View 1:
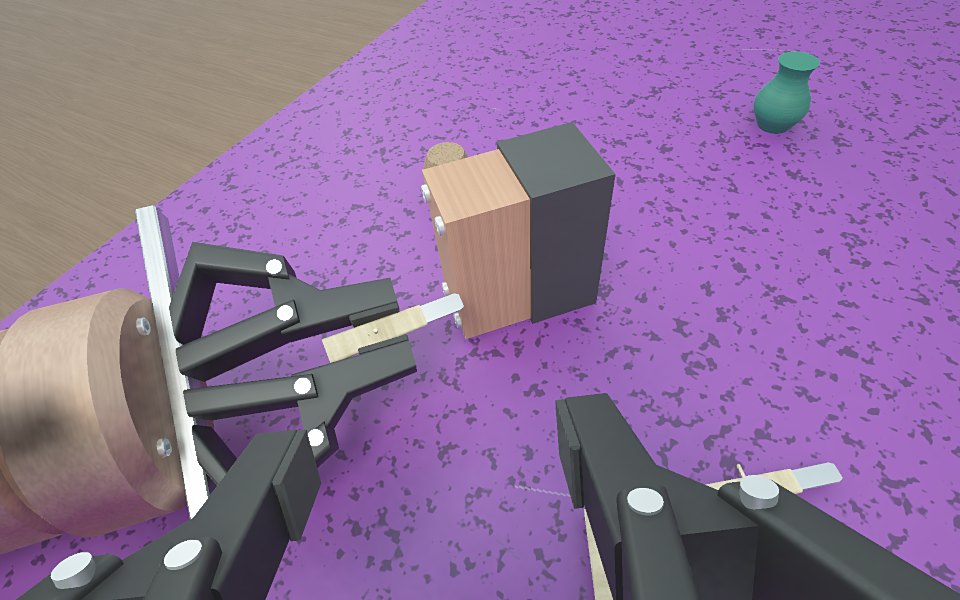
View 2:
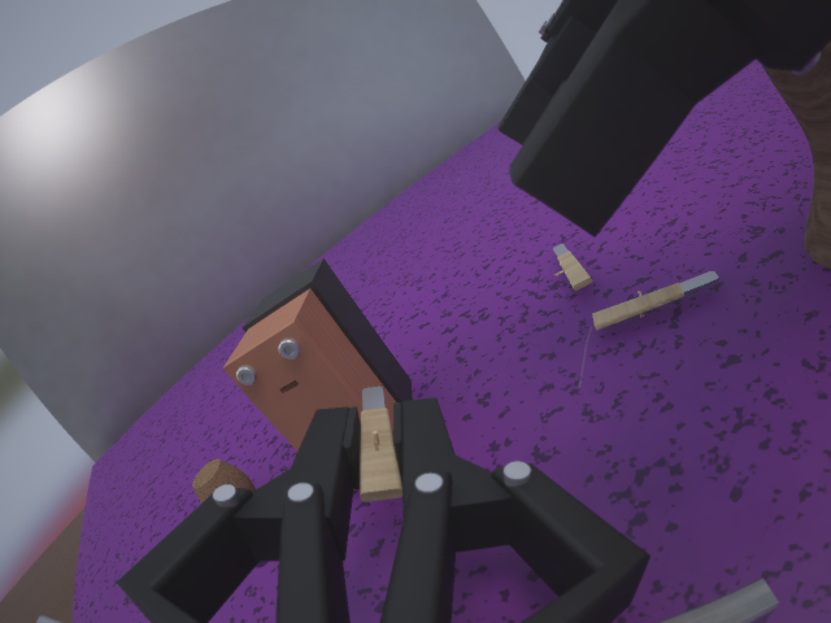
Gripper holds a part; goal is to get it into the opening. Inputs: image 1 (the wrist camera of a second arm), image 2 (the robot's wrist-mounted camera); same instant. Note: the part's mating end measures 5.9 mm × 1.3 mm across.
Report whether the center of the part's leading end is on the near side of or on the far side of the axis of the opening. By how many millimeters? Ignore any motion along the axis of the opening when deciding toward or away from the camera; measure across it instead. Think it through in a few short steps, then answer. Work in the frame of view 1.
View 1: tip at (461, 300), opening at (439, 231)
View 2: tip at (372, 388), opening at (289, 386)
Let g be the gap along the axis, d the offset away from view 1's camera, and s the offset downward in view 1
s ≈ 23.9 mm
In view 1 it looks -0.3 mm out along the axis: 0.99 g + 0.11 d - 0.01 s = -0.3
In view 2 it looks -7.7 mm out along the axis: 0.58 g + 0.79 d - 0.19 s = -7.7
Solving: g = 0.4 mm, d = -4.3 mm
So: near side, 4.3 mm

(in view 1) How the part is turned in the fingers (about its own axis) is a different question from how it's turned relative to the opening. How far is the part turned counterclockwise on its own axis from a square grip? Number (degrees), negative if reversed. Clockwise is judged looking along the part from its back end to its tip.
-2

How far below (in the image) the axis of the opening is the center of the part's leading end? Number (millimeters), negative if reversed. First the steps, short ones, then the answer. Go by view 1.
Tip at (461, 300), opening at (439, 231)
Gap along the axis ≈ 0.4 mm
Pushed straight in, it lands at (462, 300)
Its miss has a component of 72.5 px toward the bottom of the picture
Scale that way ≈ 3.03 px/mm
Offset = 72.5 / 3.03 = 23.9 mm
So: 23.9

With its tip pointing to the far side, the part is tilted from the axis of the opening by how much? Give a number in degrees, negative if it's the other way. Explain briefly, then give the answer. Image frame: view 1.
If it were straight, the part would be seen about 84° from end-on
It's seen about 78° from end-on
Its back end leans 84 - 78 = 6° to the near side, so its tip points to the far side
So: 6

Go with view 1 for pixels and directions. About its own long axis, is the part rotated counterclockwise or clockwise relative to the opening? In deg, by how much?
clockwise, 26 degrees

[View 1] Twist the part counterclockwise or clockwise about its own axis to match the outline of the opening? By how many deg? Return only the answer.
counterclockwise, 26 degrees

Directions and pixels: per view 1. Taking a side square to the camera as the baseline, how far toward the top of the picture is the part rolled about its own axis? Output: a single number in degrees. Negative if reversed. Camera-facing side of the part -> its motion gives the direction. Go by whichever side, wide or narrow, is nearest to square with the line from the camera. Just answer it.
12

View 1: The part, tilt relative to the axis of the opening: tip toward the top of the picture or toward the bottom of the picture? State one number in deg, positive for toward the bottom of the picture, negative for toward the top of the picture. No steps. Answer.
-3

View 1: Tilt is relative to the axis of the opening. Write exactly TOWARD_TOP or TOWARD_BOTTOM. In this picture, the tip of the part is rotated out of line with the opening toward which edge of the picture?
TOWARD_TOP
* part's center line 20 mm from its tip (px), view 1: (403, 322)
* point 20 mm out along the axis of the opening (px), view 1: (381, 248)
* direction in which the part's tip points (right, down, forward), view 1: [0.91, -0.35, 0.23]
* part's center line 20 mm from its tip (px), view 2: (375, 426)
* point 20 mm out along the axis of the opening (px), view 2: (274, 429)
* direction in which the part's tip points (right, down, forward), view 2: [-0.13, -0.31, 0.94]
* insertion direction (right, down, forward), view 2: [-0.05, -0.39, 0.92]
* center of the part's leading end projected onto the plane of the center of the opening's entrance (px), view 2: (372, 387)
